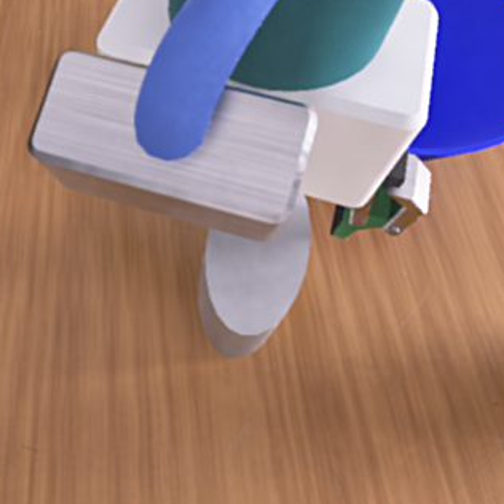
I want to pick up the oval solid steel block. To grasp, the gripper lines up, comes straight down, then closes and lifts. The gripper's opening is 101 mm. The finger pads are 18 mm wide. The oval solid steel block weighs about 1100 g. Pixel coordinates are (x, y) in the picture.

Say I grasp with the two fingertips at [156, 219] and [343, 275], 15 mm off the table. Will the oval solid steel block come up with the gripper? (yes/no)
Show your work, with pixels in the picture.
Way in: clear.
The fingers overlap it by 25 mm from their tips.
Width at the pads: 47 mm
Once gripped, the pads press on it head-on.
Weight: about 1100 g
Center of mass: [251, 258], 8 mm horizontally from the middle of where it's gripped
The pads can hold that.
Answer: yes
